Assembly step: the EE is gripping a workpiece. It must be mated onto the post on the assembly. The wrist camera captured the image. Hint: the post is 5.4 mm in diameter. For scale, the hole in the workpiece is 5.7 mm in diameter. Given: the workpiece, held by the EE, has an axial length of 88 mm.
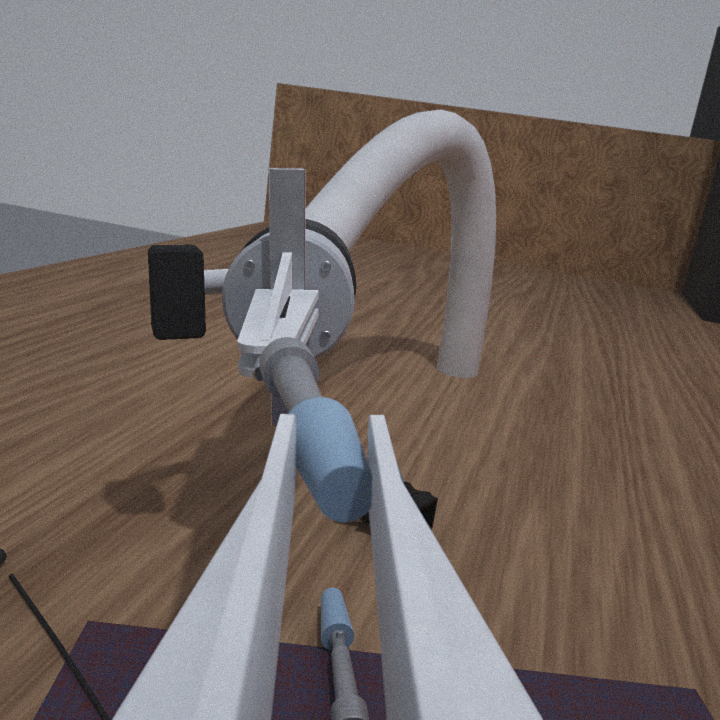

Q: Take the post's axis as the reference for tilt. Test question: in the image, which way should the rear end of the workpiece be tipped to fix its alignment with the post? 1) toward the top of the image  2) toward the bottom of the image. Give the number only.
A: 1

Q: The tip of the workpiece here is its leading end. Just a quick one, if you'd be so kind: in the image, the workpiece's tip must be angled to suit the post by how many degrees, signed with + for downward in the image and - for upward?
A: +2°

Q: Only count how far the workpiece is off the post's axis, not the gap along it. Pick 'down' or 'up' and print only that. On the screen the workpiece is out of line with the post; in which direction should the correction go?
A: down

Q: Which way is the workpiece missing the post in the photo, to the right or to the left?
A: It's missing it to the right.

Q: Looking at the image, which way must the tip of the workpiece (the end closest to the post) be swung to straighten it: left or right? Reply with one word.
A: right
